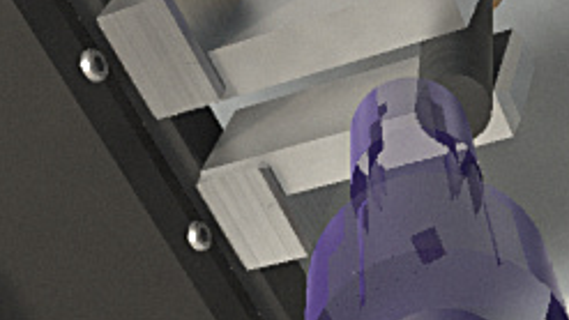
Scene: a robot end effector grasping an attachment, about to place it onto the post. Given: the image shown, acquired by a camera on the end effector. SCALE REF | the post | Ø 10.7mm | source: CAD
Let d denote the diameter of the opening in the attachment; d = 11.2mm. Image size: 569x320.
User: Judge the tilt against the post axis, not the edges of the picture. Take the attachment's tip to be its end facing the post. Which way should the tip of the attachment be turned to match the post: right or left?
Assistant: Right
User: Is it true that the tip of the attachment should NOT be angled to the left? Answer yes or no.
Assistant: yes
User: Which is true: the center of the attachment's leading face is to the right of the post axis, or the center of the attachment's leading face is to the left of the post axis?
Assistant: left
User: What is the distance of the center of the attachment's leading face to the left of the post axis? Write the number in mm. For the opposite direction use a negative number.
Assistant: 5.7
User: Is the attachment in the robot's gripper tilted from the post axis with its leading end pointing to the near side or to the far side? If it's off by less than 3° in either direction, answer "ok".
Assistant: far side
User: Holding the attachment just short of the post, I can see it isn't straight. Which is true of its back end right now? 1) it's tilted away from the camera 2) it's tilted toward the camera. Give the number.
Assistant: 2
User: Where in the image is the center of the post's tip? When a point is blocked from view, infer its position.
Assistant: [453, 109]
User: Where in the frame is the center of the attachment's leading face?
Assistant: [409, 135]
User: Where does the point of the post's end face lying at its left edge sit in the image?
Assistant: [415, 107]
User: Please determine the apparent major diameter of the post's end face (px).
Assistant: 77 px
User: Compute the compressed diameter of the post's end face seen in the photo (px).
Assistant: 69 px
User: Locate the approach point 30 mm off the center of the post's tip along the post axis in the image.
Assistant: [448, 227]
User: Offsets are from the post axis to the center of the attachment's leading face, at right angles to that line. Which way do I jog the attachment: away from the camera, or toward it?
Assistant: away
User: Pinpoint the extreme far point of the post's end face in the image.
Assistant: [450, 143]
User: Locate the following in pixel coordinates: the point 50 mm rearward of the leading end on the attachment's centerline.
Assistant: [431, 296]
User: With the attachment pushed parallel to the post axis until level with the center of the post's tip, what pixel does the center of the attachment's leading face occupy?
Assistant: [413, 98]
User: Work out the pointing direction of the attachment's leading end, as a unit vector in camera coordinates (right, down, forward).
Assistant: [-0.04, -0.48, 0.88]
